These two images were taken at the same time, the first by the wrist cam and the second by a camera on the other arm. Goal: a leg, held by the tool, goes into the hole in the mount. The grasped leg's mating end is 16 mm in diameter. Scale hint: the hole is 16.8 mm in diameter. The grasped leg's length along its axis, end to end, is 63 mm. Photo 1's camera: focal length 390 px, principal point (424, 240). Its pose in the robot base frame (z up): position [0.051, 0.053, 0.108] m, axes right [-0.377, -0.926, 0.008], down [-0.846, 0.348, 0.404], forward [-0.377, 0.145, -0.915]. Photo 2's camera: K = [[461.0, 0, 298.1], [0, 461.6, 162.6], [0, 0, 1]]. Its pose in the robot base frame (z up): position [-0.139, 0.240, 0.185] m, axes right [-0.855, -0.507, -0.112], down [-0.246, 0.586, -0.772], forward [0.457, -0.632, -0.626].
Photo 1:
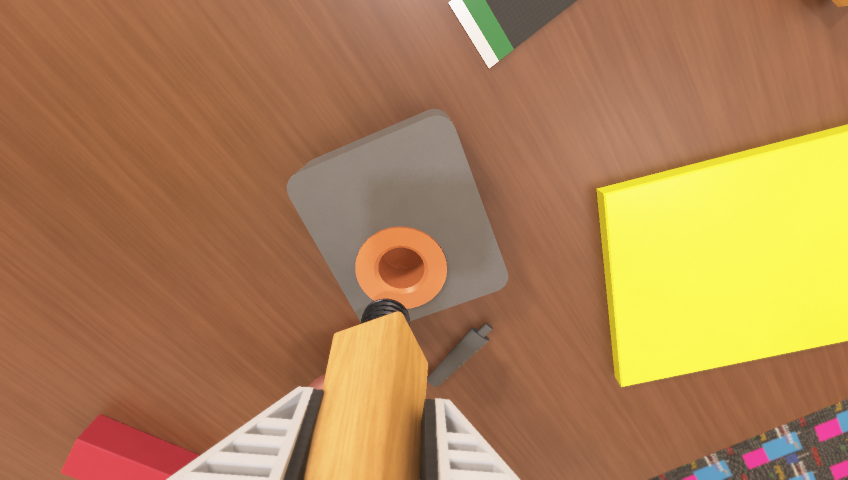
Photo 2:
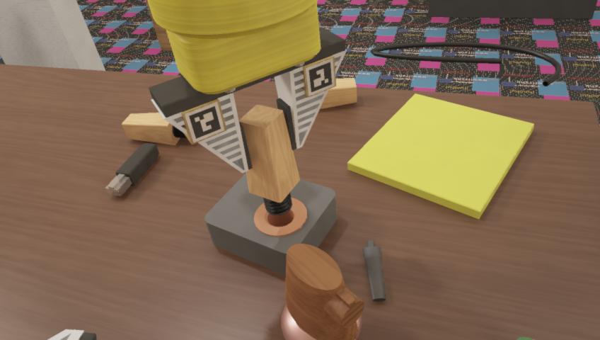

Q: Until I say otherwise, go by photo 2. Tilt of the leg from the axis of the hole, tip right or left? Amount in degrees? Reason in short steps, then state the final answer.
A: Tip at (278, 206)
50 mm back along its center line: (265, 136)
If it were straight, that would be at (265, 136)
The difference has a component of 0.2 px left
At about 1.97 px/mm, that's 0.2 / 1.97 = 0.1 mm
Its rear end leans asin(0.1 / 50) = 0° that way
=> 0°
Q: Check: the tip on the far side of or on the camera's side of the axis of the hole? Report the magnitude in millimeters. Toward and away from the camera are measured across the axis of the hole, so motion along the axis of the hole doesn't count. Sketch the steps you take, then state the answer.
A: Photo 2: tip at (278, 206), hole at (280, 215)
Photo 1: tip at (386, 317), hole at (401, 270)
Let g be the gap along the axis, d the offset away from photo 2's camera, and s the offset to the right in photo 2
s ≈ 0.1 mm
In photo 2 it looks 5.2 mm out along the axis: 0.71 g + 0.7 d = 5.2
In photo 1 it looks 15.9 mm out along the axis: 0.48 g - 0.82 d + 0.32 s = 15.9
Solving: g = 16.7 mm, d = -9.6 mm
=> 9.6 mm to the camera's side
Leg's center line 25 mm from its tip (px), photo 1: (378, 371)
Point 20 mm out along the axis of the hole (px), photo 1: (398, 300)
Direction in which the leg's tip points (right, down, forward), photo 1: [-0.01, -0.40, 0.91]
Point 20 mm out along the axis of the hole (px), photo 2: (275, 191)
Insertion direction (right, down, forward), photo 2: [0.11, 0.77, 0.63]
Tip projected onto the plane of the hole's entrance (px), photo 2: (282, 226)
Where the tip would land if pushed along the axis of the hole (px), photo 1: (390, 291)
